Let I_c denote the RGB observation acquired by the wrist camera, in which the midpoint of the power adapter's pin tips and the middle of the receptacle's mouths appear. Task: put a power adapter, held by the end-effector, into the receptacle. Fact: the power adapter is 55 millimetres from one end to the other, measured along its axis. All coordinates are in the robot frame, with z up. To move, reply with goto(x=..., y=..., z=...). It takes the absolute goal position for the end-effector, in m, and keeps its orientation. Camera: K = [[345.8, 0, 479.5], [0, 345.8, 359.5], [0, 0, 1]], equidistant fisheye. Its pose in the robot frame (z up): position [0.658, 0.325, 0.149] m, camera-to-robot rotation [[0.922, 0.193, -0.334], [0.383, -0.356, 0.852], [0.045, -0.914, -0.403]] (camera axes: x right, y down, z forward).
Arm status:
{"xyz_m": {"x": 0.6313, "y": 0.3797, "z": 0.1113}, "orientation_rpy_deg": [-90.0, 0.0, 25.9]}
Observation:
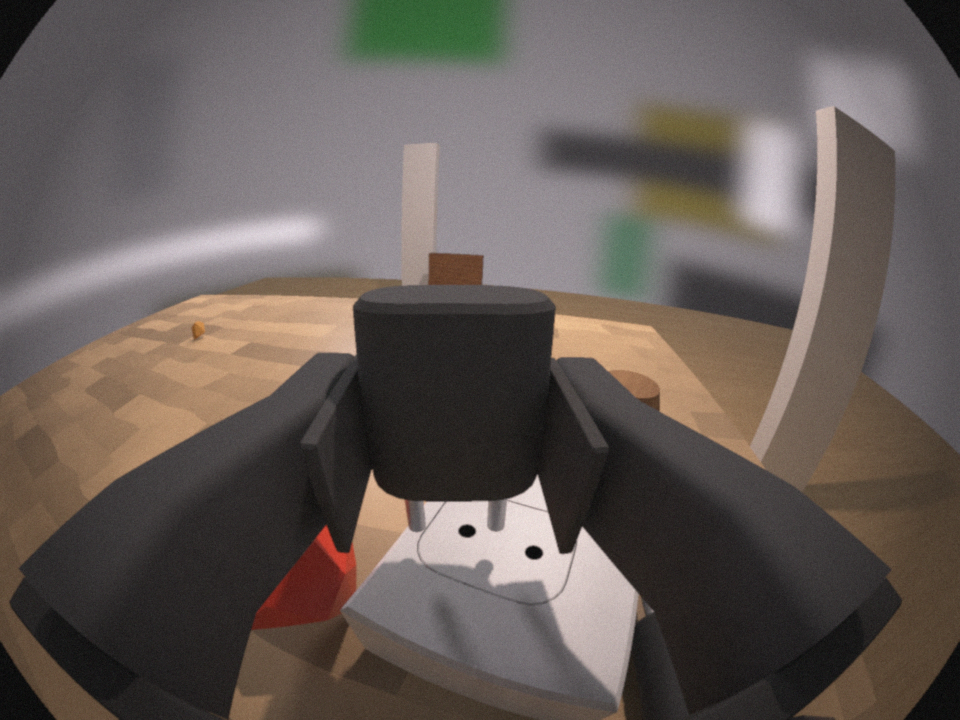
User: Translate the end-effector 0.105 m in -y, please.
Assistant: goto(x=0.6313, y=0.2747, z=0.1113)
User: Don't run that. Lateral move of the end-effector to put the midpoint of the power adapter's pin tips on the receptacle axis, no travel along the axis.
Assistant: goto(x=0.6409, y=0.3863, z=0.1113)
